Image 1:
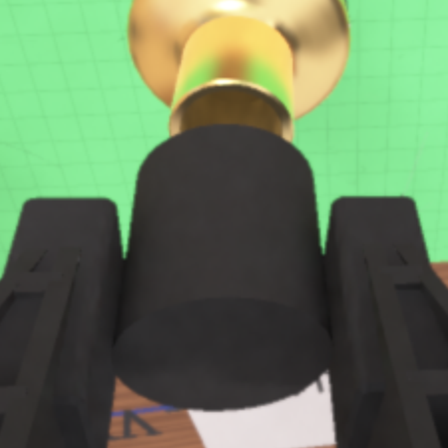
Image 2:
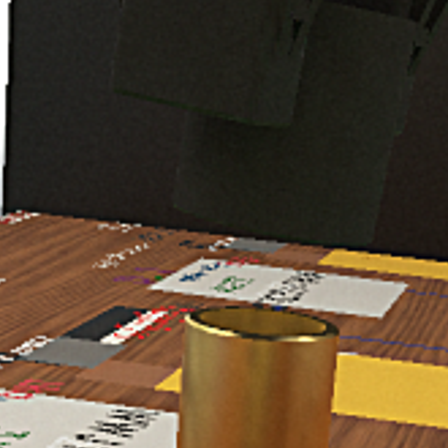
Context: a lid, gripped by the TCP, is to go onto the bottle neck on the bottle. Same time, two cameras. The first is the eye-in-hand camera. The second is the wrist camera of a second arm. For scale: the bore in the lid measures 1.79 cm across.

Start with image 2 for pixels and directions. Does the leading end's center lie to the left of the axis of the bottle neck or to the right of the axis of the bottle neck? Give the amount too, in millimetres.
0.1 mm right

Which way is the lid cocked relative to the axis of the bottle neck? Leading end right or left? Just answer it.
Left

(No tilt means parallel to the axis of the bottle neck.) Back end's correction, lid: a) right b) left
b
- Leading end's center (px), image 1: (226, 186)
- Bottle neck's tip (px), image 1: (231, 132)
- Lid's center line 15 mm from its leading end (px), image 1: (225, 292)
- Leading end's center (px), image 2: (272, 223)
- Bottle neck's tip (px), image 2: (262, 321)
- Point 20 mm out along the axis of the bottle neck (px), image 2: (278, 131)
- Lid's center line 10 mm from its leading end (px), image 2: (289, 127)
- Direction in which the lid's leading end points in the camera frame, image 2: [-0.19, 0.94, 0.29]
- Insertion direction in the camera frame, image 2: [-0.09, 0.95, 0.31]
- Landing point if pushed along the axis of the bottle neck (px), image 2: (263, 321)
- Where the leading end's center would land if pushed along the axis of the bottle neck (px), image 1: (231, 133)
